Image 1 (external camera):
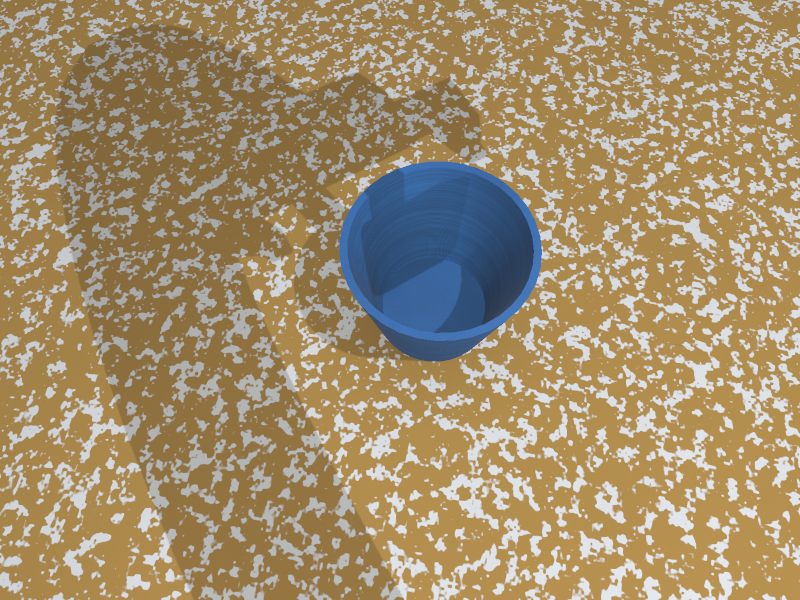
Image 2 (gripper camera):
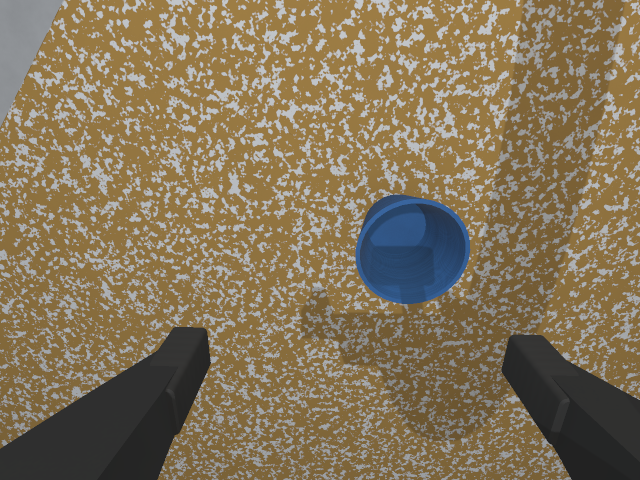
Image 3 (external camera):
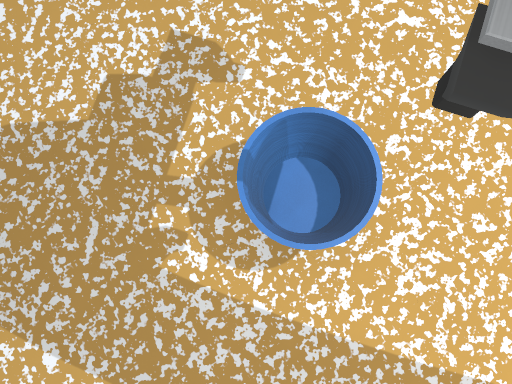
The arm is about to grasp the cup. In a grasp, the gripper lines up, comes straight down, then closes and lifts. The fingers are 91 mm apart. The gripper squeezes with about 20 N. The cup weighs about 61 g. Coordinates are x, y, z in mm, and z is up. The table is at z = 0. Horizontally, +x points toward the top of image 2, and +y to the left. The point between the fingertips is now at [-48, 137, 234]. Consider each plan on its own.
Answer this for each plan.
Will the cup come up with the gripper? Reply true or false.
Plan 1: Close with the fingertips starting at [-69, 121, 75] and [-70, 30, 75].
false
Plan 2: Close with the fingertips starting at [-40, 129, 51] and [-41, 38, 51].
false
